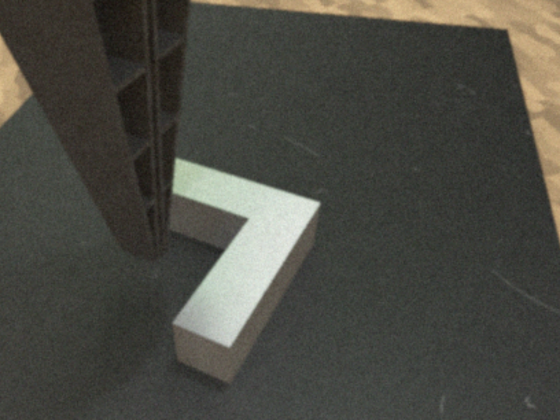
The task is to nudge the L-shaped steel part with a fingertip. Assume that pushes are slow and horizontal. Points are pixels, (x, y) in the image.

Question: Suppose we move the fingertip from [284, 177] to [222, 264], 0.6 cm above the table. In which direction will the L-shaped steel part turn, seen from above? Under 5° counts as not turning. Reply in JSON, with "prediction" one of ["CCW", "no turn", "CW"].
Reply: {"prediction": "no turn"}
